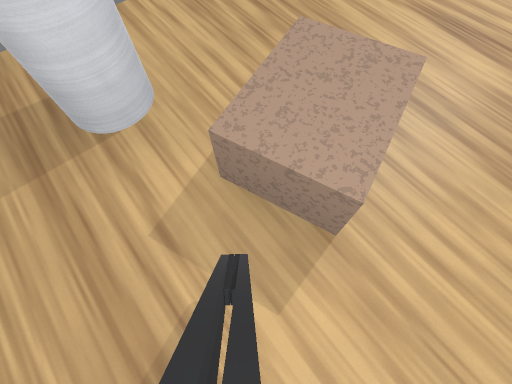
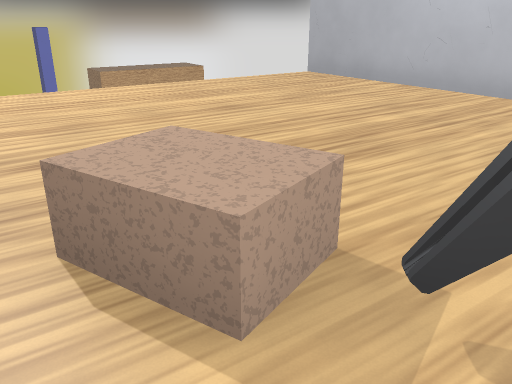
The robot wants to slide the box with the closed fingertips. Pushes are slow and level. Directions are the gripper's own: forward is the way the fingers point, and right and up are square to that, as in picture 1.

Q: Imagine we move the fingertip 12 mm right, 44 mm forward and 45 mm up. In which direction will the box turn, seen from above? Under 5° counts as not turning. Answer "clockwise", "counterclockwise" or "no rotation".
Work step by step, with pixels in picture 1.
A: The push goes from (235, 260) to (259, 142).
In picture 1, it goes mostly up.
The center of mass is at (317, 120). Projected to the push's height, it's at (316, 124).
The push's line passes left of the center of mass.
Pushing up, left of the center of mass, turns it clockwise.
Answer: clockwise
